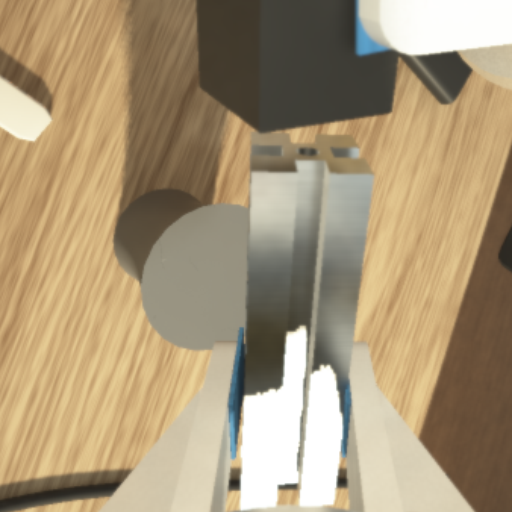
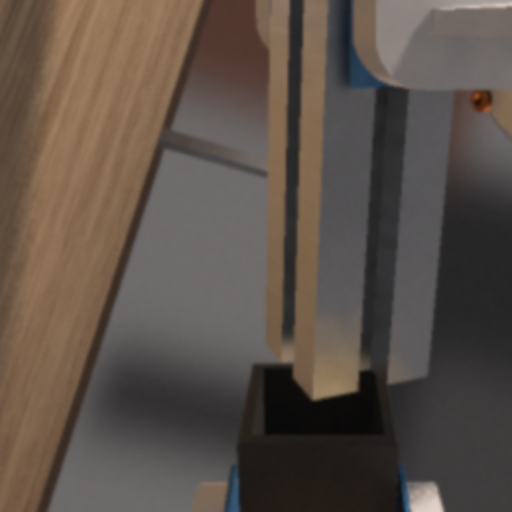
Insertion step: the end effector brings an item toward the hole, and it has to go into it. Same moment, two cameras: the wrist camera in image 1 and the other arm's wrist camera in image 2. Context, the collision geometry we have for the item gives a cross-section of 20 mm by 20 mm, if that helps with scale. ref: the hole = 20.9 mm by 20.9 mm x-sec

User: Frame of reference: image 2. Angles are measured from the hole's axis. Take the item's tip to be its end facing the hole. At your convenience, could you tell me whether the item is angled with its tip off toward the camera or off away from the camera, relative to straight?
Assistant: Toward

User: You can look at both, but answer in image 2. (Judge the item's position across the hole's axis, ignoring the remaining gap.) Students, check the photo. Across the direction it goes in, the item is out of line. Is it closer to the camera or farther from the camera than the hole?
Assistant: Closer

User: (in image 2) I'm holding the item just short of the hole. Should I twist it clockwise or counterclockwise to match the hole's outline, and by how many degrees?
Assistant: Clockwise, 25 degrees.

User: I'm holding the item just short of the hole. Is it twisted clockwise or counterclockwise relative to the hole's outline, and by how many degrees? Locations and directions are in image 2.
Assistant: Counterclockwise, 25 degrees.

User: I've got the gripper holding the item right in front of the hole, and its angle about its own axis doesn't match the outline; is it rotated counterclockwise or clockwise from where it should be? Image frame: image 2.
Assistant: It's rotated 25° counterclockwise from where it should be.

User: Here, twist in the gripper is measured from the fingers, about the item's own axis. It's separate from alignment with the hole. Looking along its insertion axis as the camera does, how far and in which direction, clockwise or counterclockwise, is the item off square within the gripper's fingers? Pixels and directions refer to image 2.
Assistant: It's 5° clockwise off square in the fingers.

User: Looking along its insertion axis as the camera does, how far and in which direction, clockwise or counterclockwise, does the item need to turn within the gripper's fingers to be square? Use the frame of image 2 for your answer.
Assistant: It needs to turn 5° counterclockwise in the fingers.

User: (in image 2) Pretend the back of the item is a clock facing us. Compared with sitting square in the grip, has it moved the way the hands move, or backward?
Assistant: It has moved the way the hands move, 5°.

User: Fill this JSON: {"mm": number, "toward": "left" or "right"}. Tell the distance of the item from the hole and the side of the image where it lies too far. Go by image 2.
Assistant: {"mm": 4.0, "toward": "right"}

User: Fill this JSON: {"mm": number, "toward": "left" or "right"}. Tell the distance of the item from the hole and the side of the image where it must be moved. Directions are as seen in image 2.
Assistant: {"mm": 4.0, "toward": "left"}

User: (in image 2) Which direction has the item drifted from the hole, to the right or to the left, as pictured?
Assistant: It has drifted to the right.
